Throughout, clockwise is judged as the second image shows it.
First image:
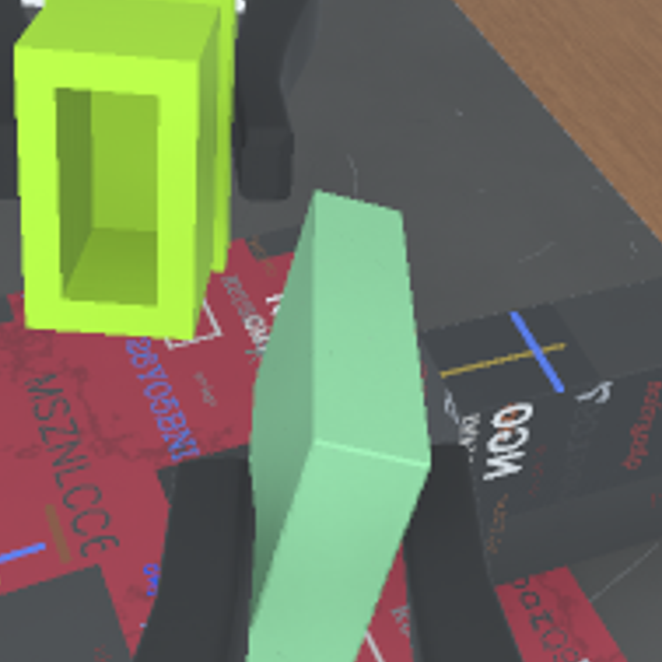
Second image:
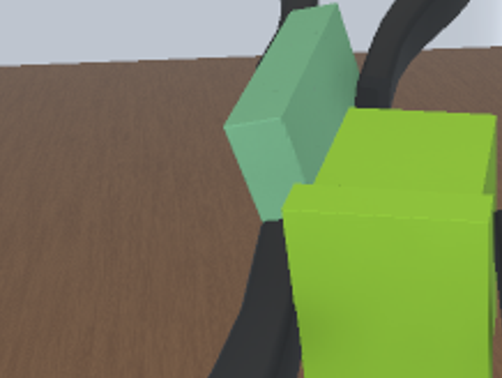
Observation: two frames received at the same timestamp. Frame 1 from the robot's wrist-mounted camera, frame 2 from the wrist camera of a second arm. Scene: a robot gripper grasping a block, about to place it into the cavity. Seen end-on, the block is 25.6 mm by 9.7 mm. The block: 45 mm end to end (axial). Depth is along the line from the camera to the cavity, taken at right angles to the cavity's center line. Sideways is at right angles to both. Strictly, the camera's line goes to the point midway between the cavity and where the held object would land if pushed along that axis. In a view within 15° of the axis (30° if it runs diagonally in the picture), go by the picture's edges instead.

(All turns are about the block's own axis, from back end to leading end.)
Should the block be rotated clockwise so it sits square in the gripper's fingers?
Yes
